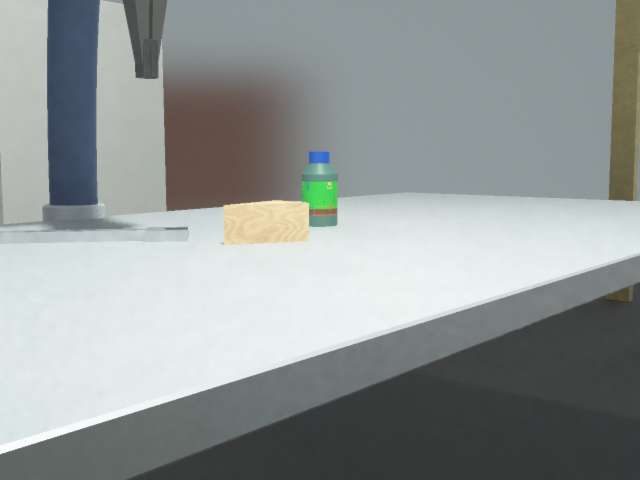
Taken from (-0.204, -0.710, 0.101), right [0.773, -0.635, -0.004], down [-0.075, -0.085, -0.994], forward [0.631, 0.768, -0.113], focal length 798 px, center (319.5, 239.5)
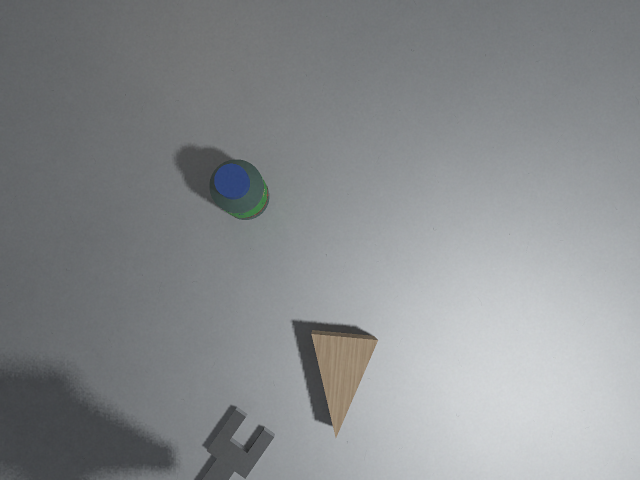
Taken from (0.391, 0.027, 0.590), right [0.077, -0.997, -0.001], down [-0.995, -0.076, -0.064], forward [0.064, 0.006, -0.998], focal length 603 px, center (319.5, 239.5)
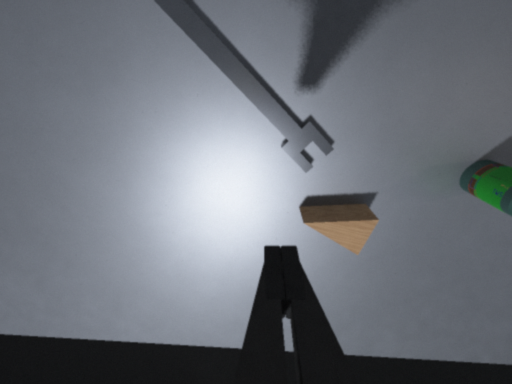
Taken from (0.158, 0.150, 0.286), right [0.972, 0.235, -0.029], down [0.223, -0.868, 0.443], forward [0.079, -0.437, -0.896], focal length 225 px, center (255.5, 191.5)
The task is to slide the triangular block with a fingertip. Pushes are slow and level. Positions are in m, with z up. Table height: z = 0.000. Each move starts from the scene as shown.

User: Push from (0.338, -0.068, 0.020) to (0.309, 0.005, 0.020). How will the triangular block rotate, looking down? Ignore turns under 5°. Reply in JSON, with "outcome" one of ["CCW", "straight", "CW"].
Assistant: {"outcome": "CCW"}

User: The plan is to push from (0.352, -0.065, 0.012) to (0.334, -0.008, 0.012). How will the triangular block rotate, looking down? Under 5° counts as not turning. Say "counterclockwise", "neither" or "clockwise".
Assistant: counterclockwise

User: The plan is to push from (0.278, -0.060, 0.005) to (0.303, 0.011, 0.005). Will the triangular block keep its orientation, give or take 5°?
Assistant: No.

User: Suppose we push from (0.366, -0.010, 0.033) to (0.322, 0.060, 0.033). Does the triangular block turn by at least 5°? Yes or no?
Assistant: Yes

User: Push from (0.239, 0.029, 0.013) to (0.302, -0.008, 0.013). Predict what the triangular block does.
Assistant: It slides, and turns counterclockwise by about 30° (seen from above).

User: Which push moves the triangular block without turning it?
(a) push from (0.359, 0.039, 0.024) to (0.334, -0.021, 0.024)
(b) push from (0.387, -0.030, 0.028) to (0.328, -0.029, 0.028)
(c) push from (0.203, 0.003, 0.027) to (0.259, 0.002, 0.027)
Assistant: (c)
